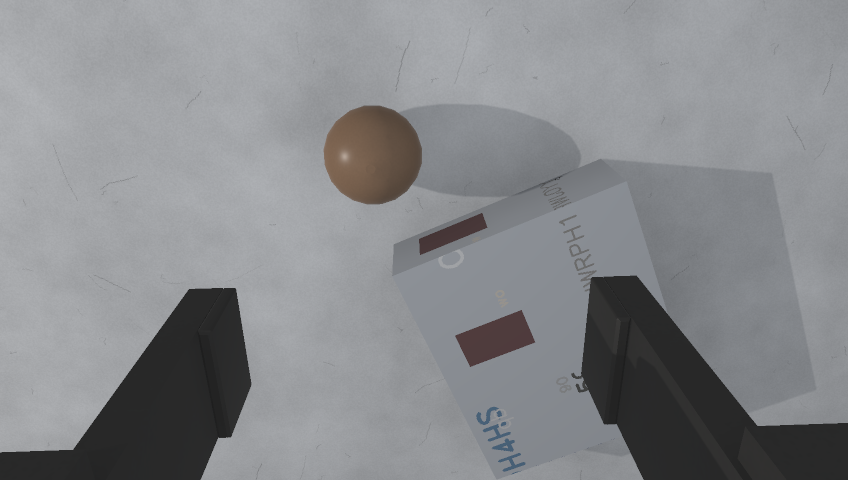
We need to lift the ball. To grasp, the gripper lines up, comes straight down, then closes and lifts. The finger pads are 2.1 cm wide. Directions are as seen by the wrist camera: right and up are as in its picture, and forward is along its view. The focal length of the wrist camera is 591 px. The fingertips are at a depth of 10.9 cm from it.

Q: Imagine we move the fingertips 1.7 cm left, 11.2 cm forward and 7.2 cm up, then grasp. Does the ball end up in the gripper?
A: No.

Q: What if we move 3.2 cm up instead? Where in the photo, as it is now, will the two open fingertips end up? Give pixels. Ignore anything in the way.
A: [244, 166] and [585, 157]
